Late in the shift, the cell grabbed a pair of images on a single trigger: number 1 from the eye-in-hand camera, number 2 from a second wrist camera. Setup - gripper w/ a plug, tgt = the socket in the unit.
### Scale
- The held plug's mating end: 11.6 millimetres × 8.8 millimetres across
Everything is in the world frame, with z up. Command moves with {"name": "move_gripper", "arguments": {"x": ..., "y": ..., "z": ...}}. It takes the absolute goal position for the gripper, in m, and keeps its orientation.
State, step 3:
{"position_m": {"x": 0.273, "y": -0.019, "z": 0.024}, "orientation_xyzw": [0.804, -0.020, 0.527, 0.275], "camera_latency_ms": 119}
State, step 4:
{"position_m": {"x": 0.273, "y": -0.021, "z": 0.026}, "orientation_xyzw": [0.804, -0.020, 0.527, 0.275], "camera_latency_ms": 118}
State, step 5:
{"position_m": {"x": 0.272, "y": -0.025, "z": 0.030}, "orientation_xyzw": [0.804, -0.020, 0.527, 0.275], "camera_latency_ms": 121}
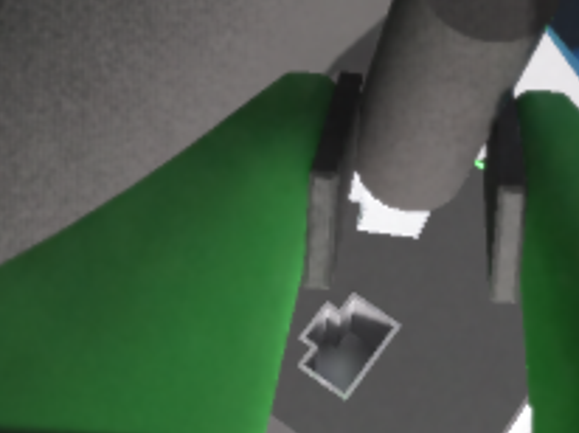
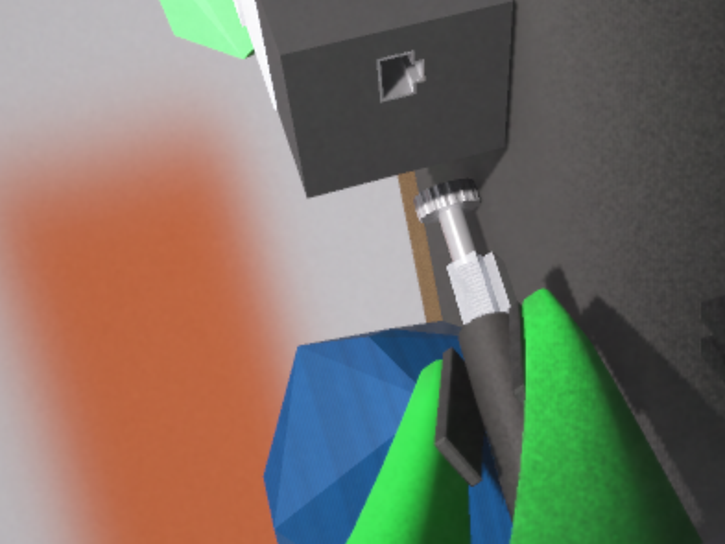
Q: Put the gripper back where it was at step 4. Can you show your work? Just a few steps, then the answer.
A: Now at {"x": 0.272, "y": -0.025, "z": 0.030}
Move by {"x": 0.001, "y": 0.004, "z": -0.004}
x: 0.272 + 0.001 = 0.273
y: -0.025 + 0.004 = -0.021
z: 0.030 - 0.004 = 0.026
Answer: {"name": "move_gripper", "arguments": {"x": 0.273, "y": -0.021, "z": 0.026}}
